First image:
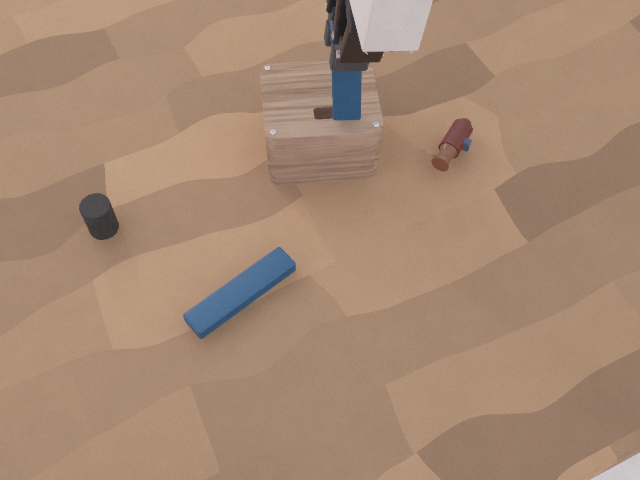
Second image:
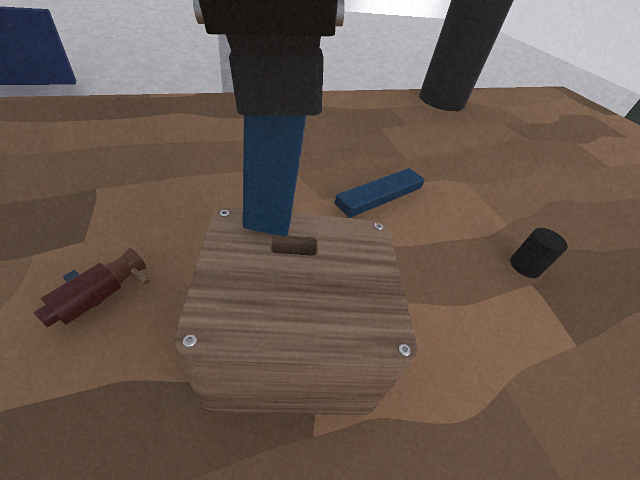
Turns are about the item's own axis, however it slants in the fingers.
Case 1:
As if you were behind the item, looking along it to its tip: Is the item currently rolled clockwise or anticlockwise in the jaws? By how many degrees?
Clockwise, 9°
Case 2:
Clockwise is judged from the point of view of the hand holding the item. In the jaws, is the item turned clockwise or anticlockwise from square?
Clockwise
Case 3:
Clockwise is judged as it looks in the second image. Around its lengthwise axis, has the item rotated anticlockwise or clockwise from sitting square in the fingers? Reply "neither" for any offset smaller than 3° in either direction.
Clockwise
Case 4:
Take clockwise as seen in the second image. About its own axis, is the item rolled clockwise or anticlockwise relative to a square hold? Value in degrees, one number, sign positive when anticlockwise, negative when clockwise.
-9
